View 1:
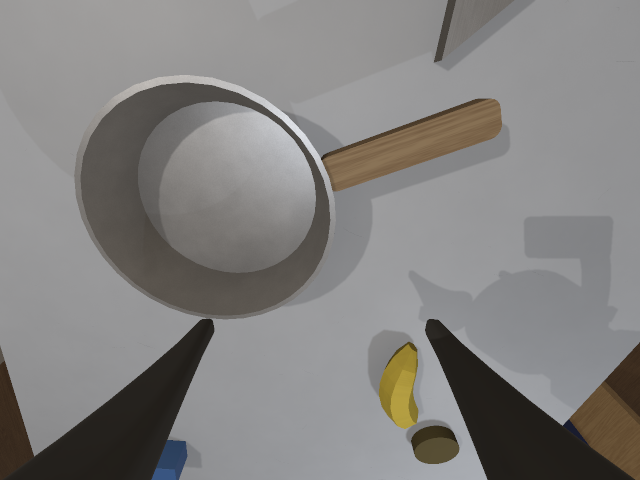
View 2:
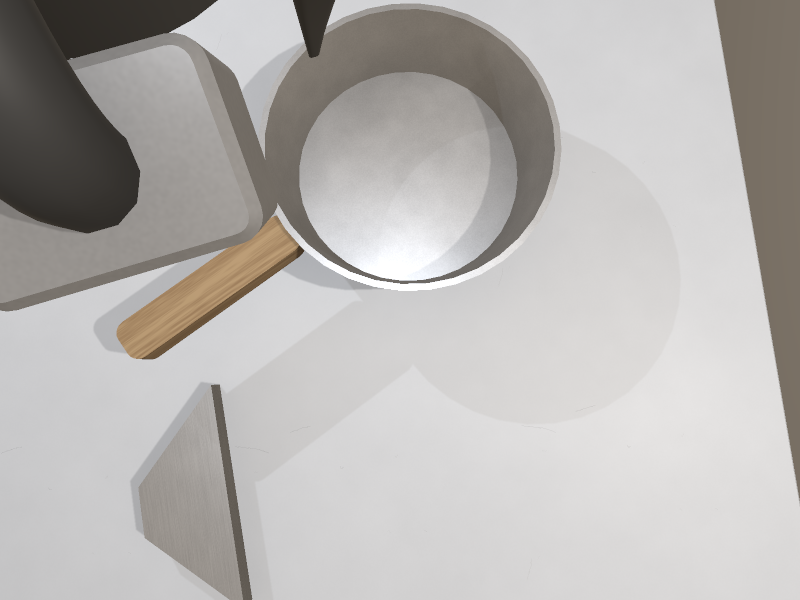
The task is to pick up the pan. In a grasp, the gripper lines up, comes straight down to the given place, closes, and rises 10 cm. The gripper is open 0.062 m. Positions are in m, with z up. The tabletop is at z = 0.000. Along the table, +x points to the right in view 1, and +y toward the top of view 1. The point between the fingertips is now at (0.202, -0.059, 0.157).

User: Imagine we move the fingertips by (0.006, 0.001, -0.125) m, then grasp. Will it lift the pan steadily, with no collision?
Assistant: No.

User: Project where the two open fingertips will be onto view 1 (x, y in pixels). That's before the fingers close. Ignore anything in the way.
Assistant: (282, 194) and (375, 194)
